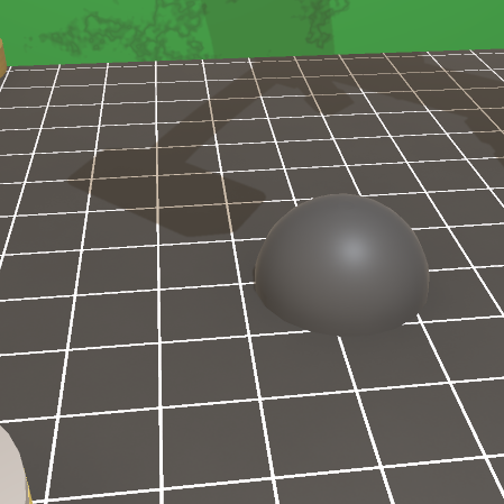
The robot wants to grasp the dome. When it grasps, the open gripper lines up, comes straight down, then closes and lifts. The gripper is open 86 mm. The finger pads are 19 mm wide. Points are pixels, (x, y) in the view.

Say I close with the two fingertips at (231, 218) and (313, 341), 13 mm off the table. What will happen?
It slips out as the fingers close.
